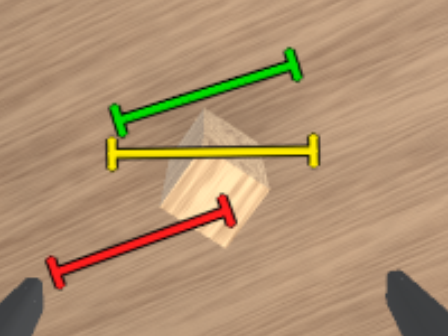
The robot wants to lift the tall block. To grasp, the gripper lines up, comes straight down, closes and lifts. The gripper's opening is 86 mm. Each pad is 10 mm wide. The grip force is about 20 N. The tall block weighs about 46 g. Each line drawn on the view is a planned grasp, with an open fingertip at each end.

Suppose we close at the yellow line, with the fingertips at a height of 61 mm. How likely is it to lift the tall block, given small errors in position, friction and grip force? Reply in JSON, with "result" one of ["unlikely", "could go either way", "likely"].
{"result": "unlikely"}
